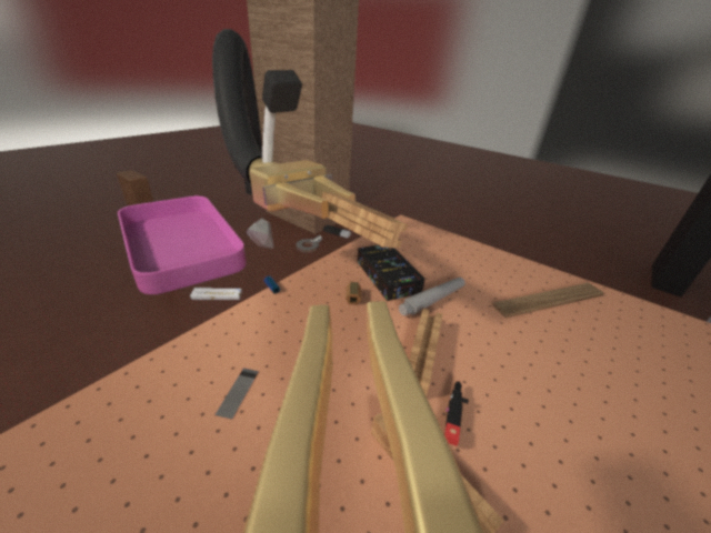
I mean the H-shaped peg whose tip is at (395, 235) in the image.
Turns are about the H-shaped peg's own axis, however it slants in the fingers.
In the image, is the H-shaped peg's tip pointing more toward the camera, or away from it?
Toward
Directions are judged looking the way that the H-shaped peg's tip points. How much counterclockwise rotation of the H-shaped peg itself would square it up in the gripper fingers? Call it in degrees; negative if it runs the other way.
-19
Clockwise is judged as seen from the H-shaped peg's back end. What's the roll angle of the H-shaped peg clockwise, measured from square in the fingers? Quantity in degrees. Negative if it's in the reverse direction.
-19
